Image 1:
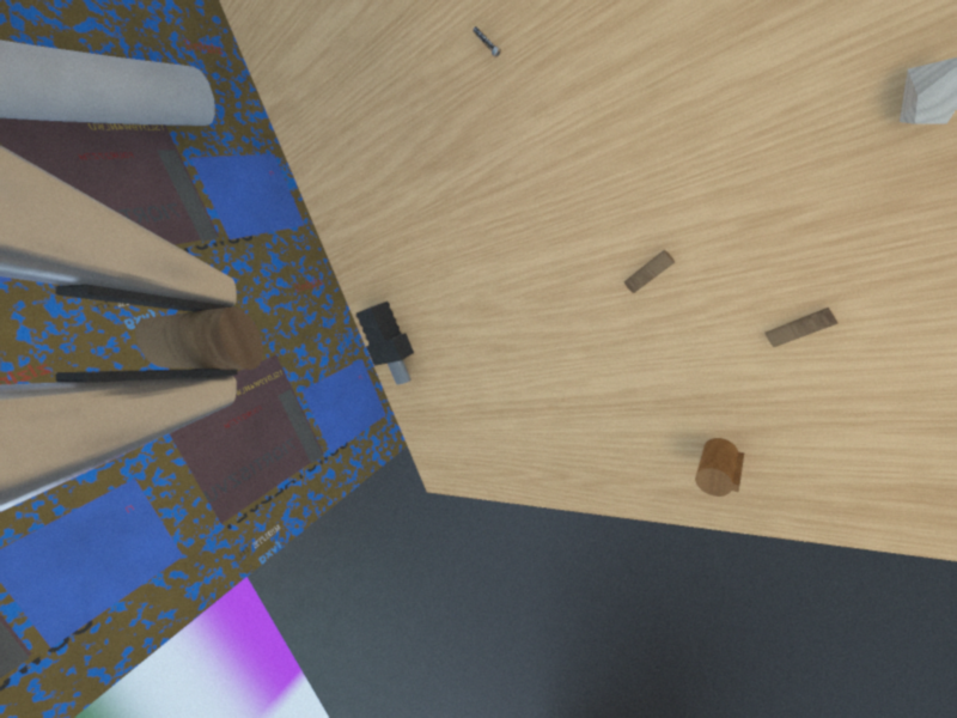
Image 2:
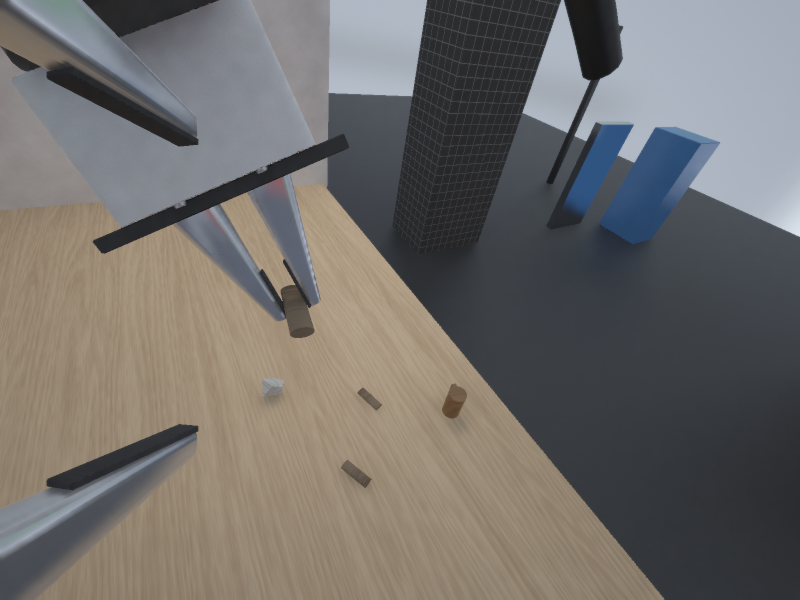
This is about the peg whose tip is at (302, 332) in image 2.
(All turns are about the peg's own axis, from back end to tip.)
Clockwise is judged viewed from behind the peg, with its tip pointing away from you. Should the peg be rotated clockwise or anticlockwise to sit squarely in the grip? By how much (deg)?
23 degrees clockwise

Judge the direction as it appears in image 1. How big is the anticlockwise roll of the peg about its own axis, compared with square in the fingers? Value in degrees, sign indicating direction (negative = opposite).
23

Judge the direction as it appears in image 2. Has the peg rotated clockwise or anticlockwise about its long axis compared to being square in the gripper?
Clockwise

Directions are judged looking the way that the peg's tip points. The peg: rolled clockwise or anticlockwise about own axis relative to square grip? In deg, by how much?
23 degrees anticlockwise
